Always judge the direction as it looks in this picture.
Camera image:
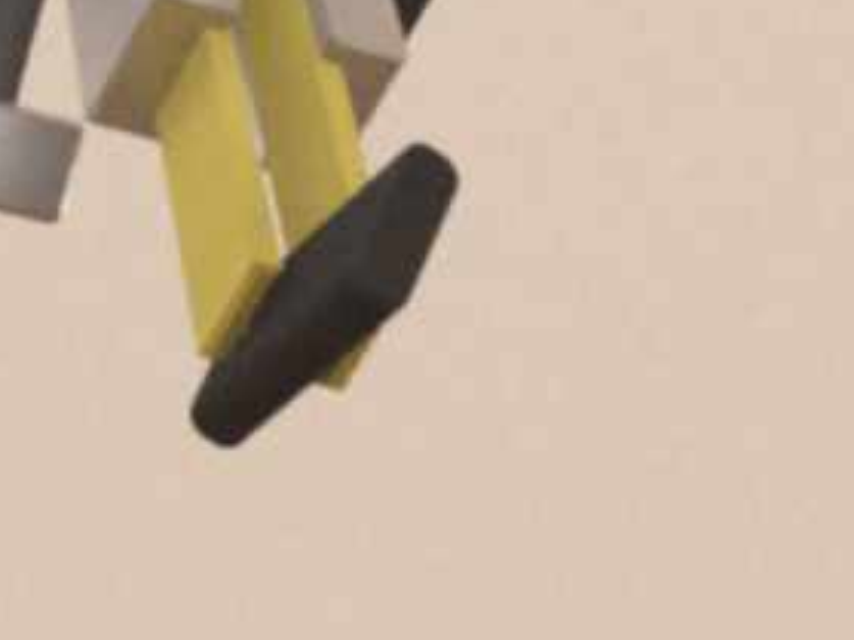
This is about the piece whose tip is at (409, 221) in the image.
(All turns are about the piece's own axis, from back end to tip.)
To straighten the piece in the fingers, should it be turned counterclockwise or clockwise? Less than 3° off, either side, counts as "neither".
Counterclockwise
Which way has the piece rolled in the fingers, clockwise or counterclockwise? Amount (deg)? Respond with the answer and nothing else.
Clockwise, 22°
